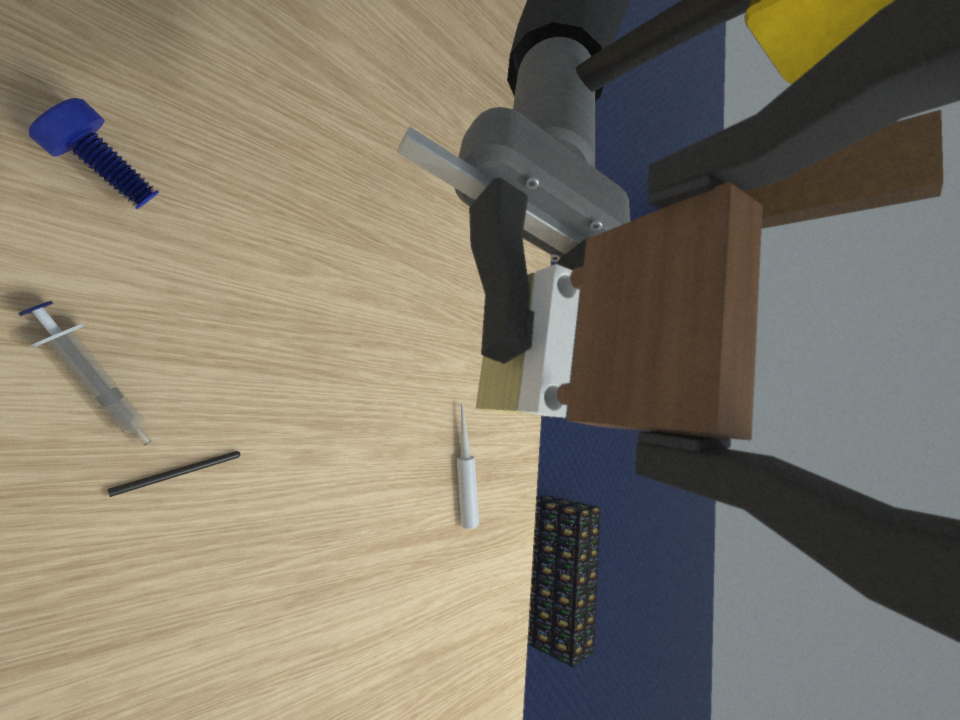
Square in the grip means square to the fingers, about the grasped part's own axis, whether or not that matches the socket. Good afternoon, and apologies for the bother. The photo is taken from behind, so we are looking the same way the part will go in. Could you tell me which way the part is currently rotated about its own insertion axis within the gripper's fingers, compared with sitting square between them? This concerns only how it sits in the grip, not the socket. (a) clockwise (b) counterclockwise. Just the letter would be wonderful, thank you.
a

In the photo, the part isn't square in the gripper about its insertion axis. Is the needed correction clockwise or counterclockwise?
Counterclockwise

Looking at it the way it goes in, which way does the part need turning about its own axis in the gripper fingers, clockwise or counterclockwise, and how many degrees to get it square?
7° counterclockwise

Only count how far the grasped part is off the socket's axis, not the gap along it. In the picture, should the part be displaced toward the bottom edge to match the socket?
Yes

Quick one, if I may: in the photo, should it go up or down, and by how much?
Down, 1 mm

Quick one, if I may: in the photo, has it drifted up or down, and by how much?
Up, 1 mm
